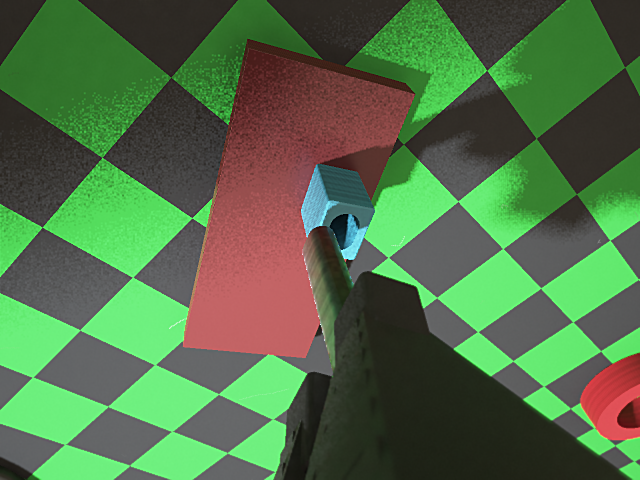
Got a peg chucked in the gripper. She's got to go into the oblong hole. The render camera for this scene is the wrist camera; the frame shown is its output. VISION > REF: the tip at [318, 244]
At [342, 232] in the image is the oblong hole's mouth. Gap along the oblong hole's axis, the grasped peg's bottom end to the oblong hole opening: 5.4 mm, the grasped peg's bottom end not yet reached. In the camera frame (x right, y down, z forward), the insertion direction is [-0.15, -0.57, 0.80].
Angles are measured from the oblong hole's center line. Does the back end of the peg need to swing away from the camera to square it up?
Yes
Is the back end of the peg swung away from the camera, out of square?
No
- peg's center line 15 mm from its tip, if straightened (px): [332, 298]
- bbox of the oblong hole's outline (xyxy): [325, 213, 359, 250]
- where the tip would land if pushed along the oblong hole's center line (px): [314, 227]
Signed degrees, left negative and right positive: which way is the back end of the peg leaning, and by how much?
+1.9°
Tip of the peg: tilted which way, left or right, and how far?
1.9° to the left
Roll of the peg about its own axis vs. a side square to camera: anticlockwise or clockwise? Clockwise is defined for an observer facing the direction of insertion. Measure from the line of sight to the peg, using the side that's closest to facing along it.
clockwise
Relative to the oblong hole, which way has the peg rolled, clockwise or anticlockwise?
clockwise
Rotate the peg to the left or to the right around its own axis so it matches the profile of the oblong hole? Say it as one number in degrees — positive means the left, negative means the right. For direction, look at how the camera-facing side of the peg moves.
4.0
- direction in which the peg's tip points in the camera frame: [-0.17, -0.52, 0.83]
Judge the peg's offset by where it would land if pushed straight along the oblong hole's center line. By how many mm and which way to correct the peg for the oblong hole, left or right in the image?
5 mm right
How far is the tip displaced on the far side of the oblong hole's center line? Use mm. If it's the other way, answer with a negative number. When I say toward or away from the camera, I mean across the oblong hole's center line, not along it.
-3
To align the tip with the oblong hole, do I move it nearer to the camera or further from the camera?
further
